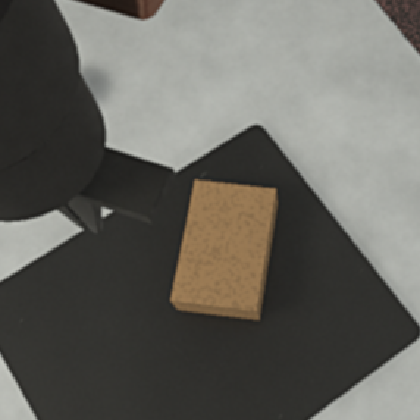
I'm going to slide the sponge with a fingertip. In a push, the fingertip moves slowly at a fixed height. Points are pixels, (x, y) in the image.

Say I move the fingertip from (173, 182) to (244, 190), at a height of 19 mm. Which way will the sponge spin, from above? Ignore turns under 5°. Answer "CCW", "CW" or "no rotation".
CW

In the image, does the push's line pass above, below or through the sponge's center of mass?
Above it

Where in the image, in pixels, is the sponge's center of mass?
(226, 249)
